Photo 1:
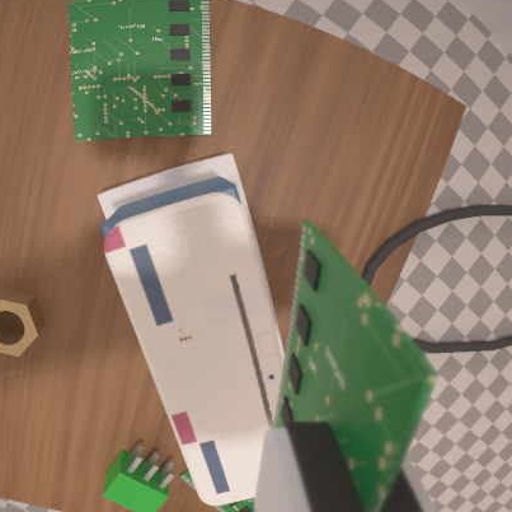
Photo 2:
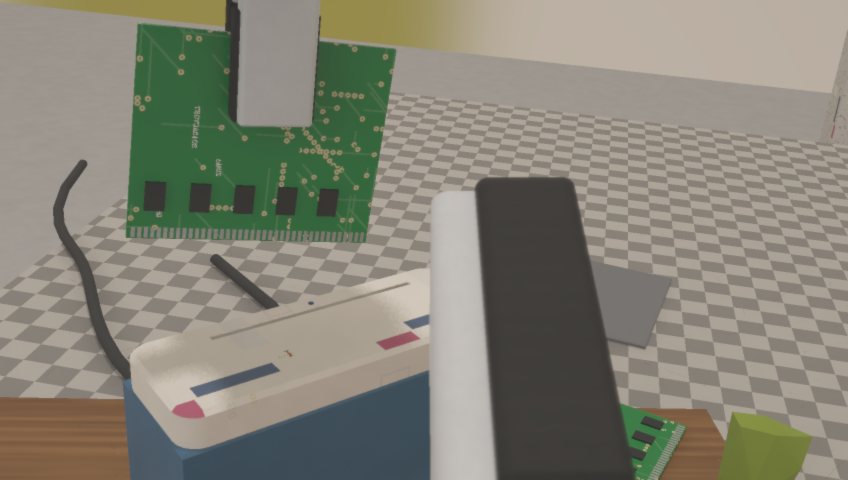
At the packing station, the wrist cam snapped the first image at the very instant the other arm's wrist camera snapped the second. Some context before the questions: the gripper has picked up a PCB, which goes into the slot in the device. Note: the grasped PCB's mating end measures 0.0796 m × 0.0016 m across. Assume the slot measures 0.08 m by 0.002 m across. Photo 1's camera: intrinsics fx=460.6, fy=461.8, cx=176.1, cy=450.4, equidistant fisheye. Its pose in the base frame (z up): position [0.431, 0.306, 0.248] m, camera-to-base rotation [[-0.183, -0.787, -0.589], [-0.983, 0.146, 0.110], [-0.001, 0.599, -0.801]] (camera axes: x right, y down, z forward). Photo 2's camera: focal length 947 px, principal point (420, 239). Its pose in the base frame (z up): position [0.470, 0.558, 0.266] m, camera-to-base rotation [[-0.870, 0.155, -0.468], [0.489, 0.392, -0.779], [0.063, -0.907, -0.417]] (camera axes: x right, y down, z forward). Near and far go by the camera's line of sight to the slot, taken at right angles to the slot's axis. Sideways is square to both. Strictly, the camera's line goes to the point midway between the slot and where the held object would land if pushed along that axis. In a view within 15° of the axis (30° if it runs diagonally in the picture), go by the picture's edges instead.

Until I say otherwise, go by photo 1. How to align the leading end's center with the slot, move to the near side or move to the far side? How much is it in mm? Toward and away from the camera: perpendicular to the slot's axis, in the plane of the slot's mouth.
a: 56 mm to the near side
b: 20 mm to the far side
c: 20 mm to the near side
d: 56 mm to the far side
b
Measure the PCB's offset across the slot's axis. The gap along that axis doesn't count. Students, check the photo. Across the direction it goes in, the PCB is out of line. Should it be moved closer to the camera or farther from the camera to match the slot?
Farther
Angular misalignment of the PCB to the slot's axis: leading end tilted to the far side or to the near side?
near side
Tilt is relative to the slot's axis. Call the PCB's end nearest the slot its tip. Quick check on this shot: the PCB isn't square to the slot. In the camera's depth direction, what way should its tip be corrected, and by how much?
Away from the camera, 5.8°
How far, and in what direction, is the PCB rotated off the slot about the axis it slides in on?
17.6 degrees clockwise
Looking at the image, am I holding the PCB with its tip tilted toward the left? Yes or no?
No
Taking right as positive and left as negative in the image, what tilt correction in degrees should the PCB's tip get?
-2.9°
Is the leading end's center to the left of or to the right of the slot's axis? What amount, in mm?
right, 11 mm
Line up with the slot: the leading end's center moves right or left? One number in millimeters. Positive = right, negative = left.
-11
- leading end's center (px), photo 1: (287, 355)
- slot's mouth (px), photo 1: (260, 379)
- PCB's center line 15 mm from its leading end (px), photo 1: (298, 386)
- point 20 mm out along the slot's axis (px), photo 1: (269, 408)
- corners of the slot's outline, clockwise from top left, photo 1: (230, 279), (236, 278), (281, 459), (276, 461)
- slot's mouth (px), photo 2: (316, 308)
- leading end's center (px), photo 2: (250, 239)
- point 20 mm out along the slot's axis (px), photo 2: (317, 257)
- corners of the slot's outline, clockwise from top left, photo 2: (214, 335), (404, 282), (407, 284), (216, 338)
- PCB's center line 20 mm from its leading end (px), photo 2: (256, 183)
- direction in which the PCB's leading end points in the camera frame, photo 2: [-0.17, 0.91, 0.38]
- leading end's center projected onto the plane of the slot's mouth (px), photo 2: (251, 313)
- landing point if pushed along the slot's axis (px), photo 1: (269, 320)
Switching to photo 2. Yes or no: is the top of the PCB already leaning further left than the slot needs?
no
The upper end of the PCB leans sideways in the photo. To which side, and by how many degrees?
Right, 6.4°
